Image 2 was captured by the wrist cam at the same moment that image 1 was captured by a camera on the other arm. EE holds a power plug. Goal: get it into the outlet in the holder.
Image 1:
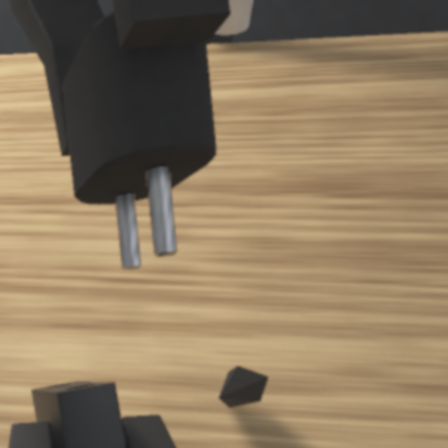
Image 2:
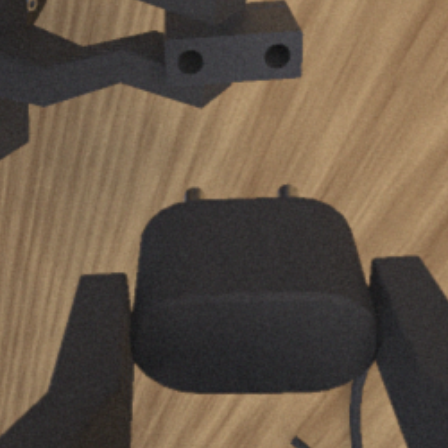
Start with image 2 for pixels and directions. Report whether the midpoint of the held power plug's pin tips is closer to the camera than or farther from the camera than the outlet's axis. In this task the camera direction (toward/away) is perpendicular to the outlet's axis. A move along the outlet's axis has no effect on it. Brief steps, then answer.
Image 2: tip at (240, 192), outlet at (233, 59)
Image 1: tip at (147, 263), outlet at (68, 386)
Let g be the gap along the axis, d the offset away from image 2's camera, and s the offset to the right in image 2
s ≈ -4.5 mm
In image 2 it looks 26.6 mm out along the axis: 0.37 g + 0.93 d + 0.04 s = 26.6
In image 1 it looks 22.1 mm out along the axis: 1.0 g + 0.02 d + 0.05 s = 22.1
Solving: g = 21.9 mm, d = 20.1 mm
Answer: farther

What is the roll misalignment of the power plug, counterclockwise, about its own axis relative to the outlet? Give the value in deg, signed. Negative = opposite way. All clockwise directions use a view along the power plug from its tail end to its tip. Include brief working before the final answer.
Across its tip, its midline runs from (184, 194) to (297, 191)
Matched to the outlet, that would run from (184, 194) to (297, 191)
So it's rolled about 0°
Answer: 0

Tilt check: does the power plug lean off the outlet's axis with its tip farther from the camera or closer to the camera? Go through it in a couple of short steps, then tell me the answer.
If it were straight, the power plug would be seen about 32° from end-on
It's seen about 35° from end-on
Its tail end leans 35 - 32 = 3° farther from the camera, so its tip points closer to the camera
Answer: closer
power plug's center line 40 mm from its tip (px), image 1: (127, 66)
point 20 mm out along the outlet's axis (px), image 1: (50, 288)
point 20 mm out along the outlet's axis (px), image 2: (243, 96)
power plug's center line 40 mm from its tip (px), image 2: (252, 338)
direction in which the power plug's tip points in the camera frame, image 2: [0.05, -0.56, 0.83]
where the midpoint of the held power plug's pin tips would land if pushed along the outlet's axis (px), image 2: (231, 143)
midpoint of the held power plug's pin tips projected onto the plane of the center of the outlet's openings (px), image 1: (166, 368)

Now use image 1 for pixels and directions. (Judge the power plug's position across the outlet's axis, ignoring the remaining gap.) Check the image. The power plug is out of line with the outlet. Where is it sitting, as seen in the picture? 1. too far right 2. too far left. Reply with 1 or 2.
1

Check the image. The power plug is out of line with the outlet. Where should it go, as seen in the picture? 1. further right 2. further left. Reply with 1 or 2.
2
